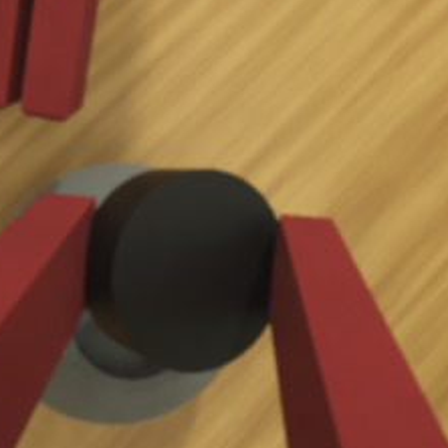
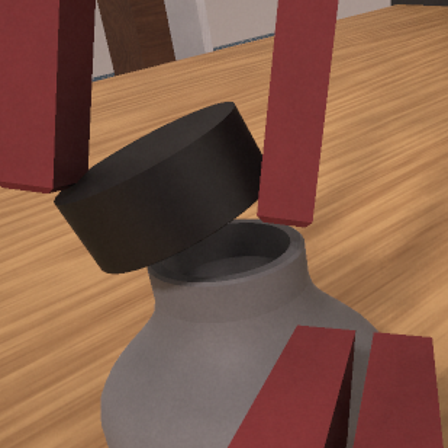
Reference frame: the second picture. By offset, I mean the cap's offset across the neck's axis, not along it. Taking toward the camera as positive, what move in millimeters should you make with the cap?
-13.4 mm

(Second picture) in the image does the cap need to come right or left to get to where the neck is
right

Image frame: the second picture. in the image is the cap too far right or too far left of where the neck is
too far left

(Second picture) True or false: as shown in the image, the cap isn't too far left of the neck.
False

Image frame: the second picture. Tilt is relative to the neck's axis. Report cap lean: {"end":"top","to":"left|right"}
{"end":"top","to":"left"}

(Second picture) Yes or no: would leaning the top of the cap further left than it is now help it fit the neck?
no

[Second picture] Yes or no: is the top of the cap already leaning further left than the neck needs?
yes
